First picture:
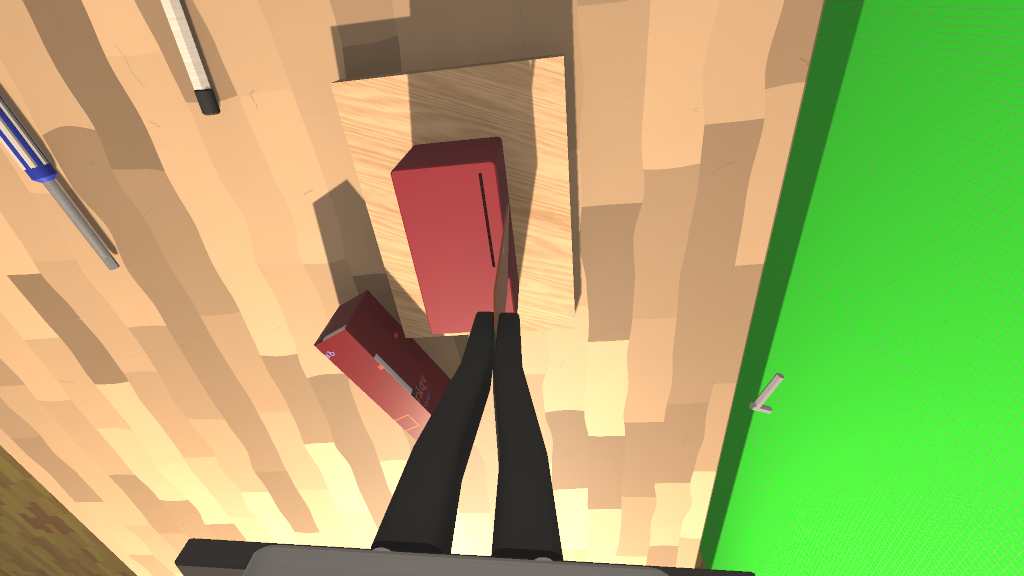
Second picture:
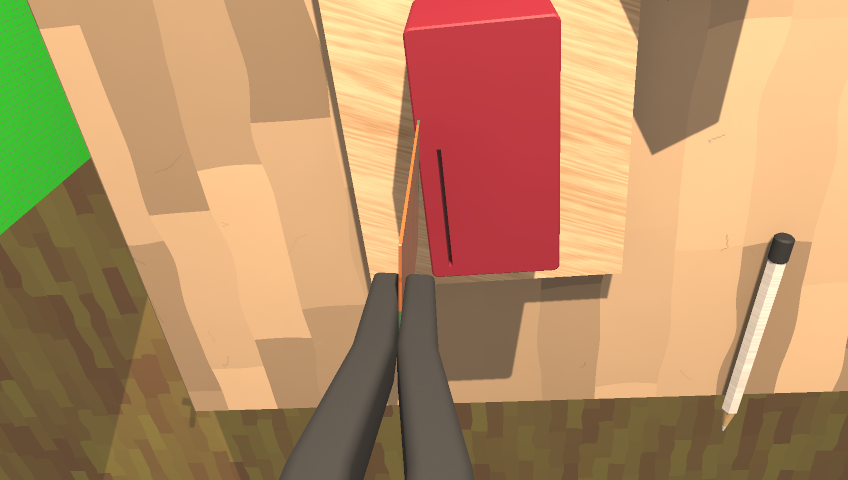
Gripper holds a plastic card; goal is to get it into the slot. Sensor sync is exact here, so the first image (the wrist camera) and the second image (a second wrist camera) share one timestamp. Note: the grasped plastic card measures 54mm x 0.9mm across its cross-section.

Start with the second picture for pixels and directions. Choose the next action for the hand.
Turn the plastic card 7° counterclockwise, as seen from its tail end. Move the plastic card 11.8 mm right and 12.7 mm away from the camera. Then push it straight in.
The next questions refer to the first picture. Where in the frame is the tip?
(507, 247)
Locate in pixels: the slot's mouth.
(487, 222)
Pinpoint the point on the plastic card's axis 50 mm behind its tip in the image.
(501, 298)
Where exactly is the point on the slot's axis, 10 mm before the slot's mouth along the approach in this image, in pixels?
(485, 230)
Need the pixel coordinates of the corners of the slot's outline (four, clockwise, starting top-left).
(478, 174), (481, 174), (495, 265), (492, 266)
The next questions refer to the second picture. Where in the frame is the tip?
(417, 184)
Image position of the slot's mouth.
(445, 211)
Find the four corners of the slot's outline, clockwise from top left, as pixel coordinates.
(436, 151), (441, 150), (452, 265), (448, 265)
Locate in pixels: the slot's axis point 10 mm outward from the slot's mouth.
(444, 223)
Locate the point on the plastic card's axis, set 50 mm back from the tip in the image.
(409, 255)
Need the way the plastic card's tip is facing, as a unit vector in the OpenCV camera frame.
[0.05, -0.53, 0.84]
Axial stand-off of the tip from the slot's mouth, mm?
2.9 mm
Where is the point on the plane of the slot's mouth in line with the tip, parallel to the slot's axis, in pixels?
(418, 181)
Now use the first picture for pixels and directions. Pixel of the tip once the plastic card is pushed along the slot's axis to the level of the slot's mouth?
(507, 245)
